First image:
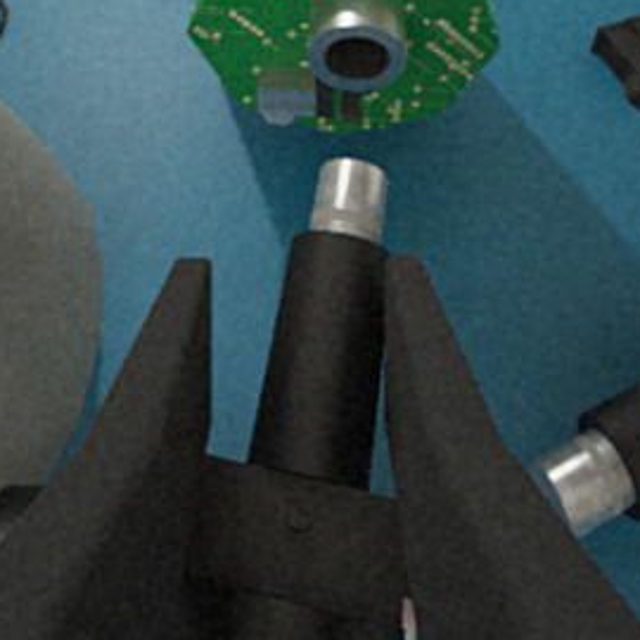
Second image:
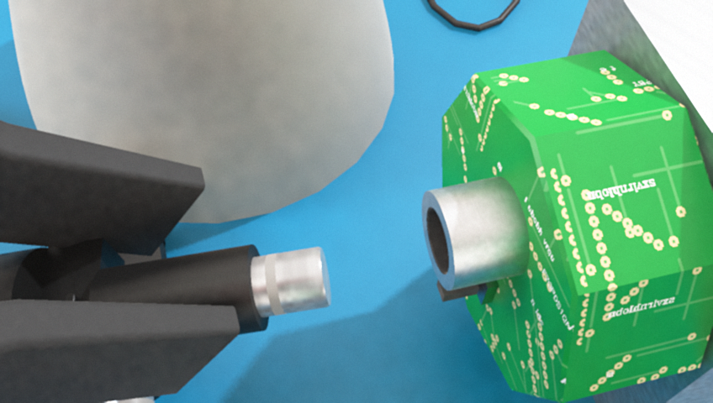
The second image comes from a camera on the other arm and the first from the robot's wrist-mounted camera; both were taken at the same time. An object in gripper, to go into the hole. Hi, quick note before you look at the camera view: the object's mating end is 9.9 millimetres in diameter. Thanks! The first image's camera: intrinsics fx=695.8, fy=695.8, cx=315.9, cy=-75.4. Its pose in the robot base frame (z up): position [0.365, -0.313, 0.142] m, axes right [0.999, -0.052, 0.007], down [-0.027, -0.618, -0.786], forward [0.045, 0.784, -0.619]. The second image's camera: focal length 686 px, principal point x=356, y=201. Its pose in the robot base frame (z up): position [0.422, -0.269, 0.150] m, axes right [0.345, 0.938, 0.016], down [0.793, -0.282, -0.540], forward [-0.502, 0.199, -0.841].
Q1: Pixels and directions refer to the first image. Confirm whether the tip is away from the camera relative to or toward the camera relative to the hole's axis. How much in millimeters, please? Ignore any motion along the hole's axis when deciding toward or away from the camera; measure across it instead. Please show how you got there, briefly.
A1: The first image: tip at x=354, y=174, hole at x=356, y=59
The second image: tip at x=325, y=276, hole at x=437, y=240
Let g be the gap along the axis, d the offset away from the first image's camera, and s the offset to the right in the first image
s ≈ -0.2 mm
In the first image it looks 16.6 mm out along the axis: 0.76 g + 0.66 d = 16.6
In the second image it looks 18.8 mm out along the axis: 0.97 g + 0.21 d - 0.12 s = 18.8
Solving: g = 18.5 mm, d = 3.8 mm
Answer: away, 3.8 mm

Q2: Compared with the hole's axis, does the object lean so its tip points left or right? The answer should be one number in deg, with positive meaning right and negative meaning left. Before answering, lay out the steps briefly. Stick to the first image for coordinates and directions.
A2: Tip at x=354, y=174
30 mm back along its center line: x=316, y=416
If it were straight, that would be at x=351, y=411
The difference has a component of 35.6 px left
At about 8.64 px/mm, that's 35.6 / 8.64 = 4.1 mm
Its tail end leans asin(4.1 / 30) = 8° that way, so its tip points right
Answer: +8

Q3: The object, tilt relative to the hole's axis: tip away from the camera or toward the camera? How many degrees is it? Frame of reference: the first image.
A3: toward, 8°
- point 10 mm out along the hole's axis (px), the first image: x=356, y=109
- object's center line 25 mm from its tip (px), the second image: x=175, y=300
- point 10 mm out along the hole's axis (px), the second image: x=377, y=253
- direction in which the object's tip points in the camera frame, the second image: [0.99, -0.16, -0.05]
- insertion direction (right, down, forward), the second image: [0.97, -0.20, 0.14]
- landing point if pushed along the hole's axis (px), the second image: x=434, y=252
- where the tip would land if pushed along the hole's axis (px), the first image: x=355, y=75

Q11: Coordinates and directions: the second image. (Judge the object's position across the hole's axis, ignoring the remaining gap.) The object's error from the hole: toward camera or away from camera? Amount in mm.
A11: Away from camera, 3.7 mm.

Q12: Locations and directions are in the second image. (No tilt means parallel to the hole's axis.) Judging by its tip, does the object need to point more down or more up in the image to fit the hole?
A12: up

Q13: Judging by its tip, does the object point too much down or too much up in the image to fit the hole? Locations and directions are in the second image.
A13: down
